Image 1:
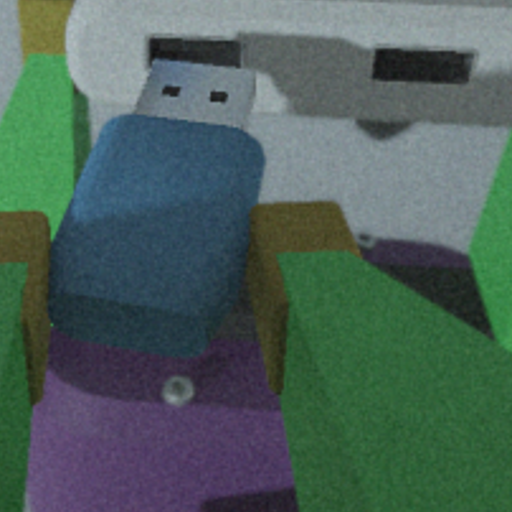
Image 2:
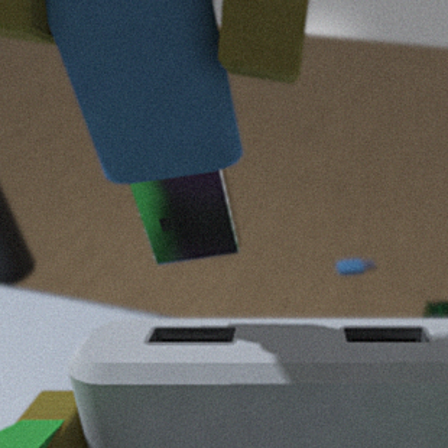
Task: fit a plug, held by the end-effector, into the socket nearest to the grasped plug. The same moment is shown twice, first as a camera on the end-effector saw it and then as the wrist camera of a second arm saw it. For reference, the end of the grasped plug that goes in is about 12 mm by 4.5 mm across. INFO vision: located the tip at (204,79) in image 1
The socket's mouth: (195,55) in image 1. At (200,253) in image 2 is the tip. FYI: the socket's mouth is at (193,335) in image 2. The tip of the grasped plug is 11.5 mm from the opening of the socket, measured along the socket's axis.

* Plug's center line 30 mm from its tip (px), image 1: (140,279)
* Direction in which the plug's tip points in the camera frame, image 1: [0.22, -0.64, 0.74]
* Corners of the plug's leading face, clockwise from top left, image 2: (162,252), (242,240), (240,254), (156,266)
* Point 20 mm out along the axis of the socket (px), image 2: (177,198)
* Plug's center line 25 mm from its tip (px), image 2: (143,52)
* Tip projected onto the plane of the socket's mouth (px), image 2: (207,324)
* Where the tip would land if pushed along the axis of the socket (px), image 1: (208,32)
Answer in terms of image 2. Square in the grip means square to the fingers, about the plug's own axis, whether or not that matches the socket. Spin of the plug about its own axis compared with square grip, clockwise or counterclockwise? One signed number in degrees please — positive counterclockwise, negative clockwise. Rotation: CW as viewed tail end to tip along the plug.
2
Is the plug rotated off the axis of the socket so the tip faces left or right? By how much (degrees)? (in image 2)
Right, 9°
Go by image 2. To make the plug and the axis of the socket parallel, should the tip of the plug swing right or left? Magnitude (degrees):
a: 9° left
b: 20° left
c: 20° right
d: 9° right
a
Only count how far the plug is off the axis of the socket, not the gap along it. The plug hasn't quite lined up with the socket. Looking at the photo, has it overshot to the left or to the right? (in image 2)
It has overshot to the right.
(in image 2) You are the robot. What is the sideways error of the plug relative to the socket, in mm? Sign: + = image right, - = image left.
+2.3 mm
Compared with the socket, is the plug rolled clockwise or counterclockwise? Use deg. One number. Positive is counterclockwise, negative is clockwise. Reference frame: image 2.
1
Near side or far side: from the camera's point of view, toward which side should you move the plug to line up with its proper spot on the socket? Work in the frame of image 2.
Near side
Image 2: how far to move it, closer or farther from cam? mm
closer, 3.1 mm
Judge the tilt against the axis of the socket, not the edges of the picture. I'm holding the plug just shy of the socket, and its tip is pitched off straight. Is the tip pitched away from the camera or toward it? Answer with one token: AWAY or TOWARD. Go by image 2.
AWAY
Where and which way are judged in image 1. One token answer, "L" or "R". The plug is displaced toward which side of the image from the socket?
R
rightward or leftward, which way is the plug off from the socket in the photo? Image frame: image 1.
rightward
